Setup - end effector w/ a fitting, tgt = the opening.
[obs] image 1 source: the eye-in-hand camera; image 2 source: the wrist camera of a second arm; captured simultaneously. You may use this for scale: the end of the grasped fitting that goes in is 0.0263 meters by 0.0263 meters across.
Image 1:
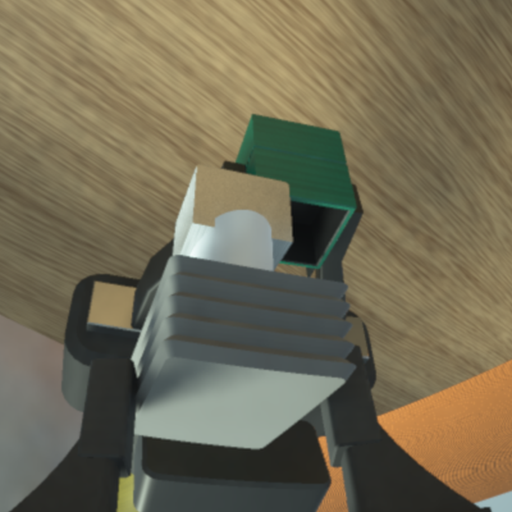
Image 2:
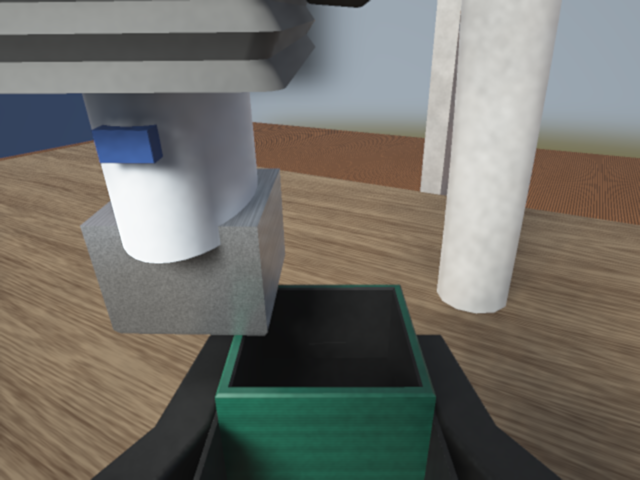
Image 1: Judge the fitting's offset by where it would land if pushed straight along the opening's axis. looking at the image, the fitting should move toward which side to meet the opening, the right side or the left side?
the right side

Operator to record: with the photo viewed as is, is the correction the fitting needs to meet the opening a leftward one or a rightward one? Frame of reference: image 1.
Rightward

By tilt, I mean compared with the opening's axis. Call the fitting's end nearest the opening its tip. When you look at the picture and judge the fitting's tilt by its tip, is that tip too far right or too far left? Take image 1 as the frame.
The tip is too far right.

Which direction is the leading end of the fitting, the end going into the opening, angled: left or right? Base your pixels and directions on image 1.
right

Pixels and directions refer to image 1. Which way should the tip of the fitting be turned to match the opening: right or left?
Left

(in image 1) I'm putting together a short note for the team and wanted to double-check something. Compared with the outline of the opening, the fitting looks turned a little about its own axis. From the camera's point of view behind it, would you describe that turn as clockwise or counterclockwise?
Clockwise

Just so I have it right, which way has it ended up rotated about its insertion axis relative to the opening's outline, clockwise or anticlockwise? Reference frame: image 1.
Clockwise

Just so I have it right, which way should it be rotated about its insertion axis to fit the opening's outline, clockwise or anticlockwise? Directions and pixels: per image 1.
Anticlockwise

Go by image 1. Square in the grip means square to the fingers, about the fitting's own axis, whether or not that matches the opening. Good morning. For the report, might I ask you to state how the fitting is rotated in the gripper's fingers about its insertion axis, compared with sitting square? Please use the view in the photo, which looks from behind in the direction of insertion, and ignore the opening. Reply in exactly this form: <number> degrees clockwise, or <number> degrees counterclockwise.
17 degrees clockwise

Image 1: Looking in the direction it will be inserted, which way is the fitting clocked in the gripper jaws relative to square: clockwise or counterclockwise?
Clockwise

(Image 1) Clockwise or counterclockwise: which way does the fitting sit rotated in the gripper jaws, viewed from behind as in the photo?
Clockwise

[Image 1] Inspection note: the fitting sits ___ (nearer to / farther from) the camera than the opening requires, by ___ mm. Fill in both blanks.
Nearer to, 17.3 mm

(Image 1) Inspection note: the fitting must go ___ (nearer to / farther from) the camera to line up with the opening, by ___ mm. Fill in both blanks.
Farther from, 17.3 mm

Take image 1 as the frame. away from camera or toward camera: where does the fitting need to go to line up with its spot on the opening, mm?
away from camera, 17.3 mm

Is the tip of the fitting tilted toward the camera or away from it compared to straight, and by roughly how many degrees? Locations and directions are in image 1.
Toward the camera, 3°
